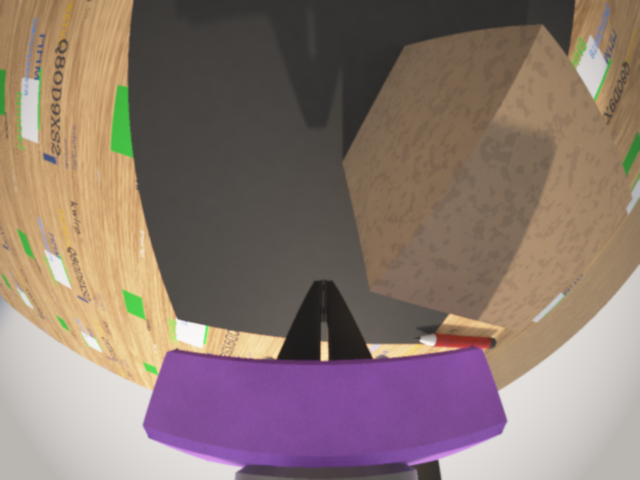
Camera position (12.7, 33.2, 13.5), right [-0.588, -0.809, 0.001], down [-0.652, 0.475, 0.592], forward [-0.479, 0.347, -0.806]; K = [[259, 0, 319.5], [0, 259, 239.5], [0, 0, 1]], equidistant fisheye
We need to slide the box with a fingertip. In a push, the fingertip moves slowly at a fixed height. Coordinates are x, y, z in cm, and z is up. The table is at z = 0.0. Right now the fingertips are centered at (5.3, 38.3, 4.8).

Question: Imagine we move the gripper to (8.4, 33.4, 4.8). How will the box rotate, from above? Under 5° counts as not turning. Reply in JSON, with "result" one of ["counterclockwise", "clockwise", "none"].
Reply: {"result": "clockwise"}
